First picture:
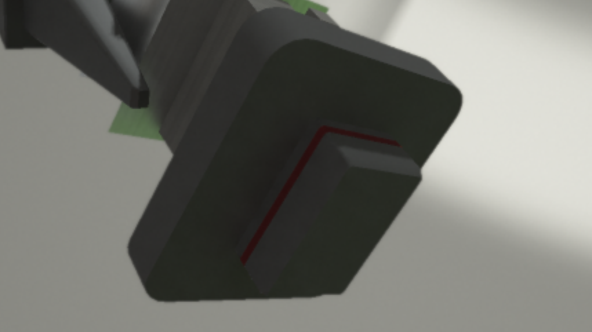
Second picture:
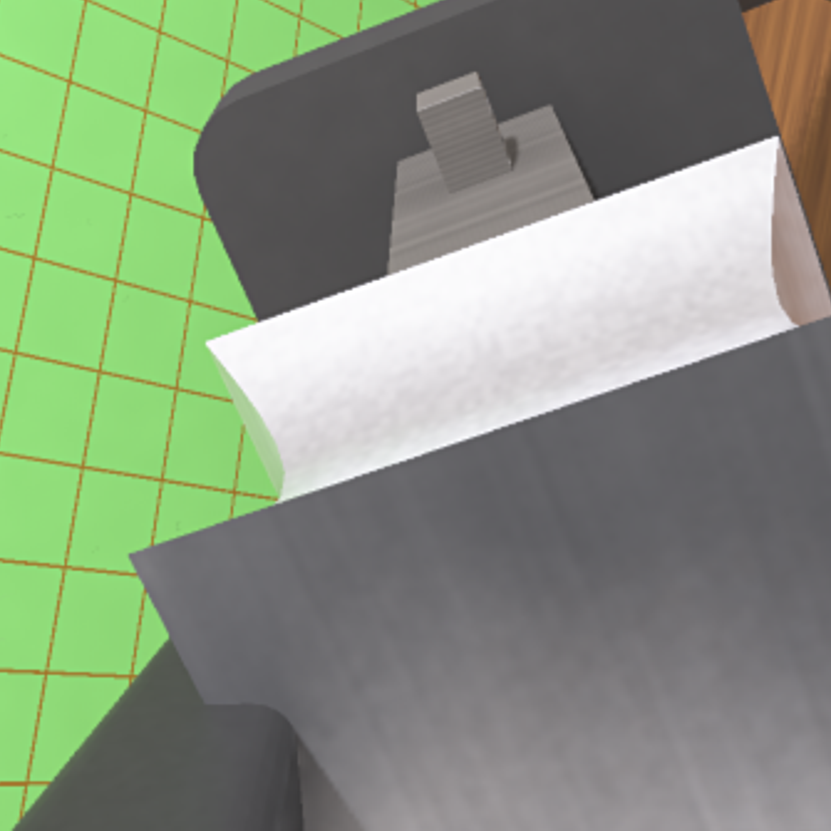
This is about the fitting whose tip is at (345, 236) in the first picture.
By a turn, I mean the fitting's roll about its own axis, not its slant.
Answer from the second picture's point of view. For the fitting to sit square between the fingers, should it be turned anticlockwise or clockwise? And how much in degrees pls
18 degrees clockwise
